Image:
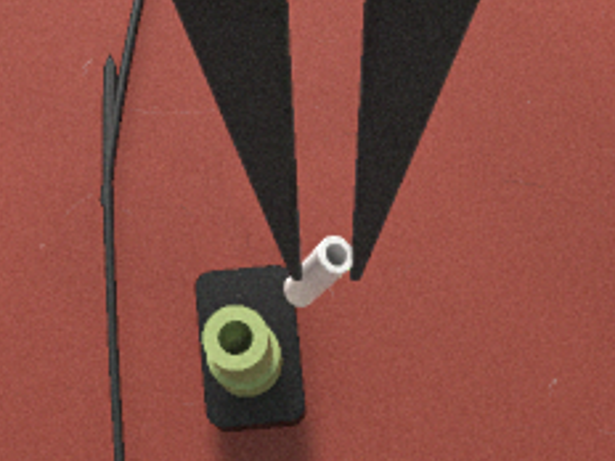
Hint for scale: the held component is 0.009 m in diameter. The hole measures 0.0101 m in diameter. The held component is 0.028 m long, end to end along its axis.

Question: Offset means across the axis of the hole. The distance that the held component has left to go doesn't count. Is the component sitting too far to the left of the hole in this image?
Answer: No
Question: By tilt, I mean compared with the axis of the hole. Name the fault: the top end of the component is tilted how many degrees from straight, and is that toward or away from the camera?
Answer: 7 degrees toward the camera
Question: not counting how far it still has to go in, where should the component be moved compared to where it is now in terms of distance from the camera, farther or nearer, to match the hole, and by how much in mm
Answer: nearer, 6 mm
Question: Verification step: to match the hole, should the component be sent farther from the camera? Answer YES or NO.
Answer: NO
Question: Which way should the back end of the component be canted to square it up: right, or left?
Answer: It should be canted left.
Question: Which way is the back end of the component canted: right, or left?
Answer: It's canted right.
